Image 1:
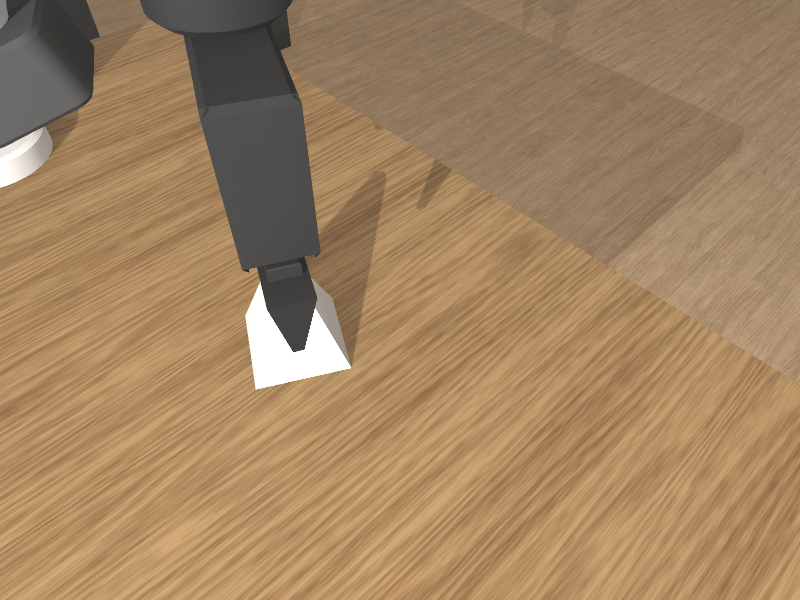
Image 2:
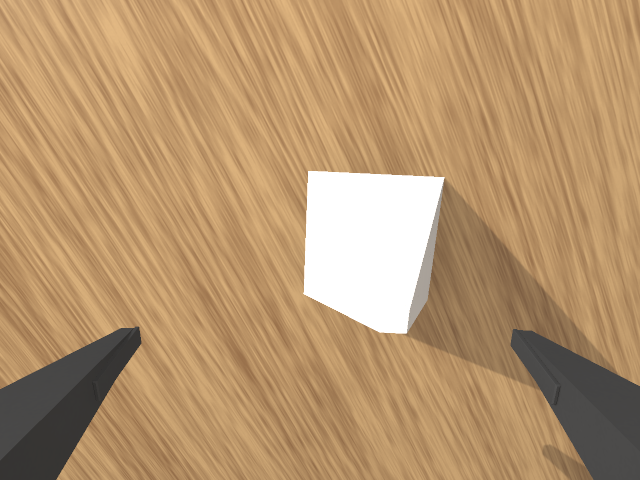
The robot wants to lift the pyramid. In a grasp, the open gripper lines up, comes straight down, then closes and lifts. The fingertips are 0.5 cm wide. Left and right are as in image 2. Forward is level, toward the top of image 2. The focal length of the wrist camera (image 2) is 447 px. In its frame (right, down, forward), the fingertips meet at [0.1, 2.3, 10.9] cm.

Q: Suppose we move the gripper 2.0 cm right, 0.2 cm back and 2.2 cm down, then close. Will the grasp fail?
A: No
